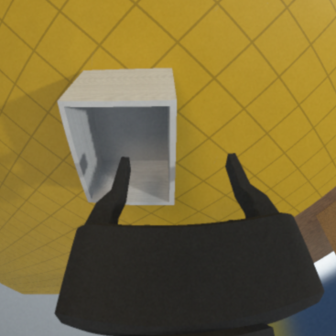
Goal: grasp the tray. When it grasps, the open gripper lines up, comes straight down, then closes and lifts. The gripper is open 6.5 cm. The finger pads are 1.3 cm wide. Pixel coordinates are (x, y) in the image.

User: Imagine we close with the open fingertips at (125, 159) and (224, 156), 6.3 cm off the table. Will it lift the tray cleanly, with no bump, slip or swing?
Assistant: No.
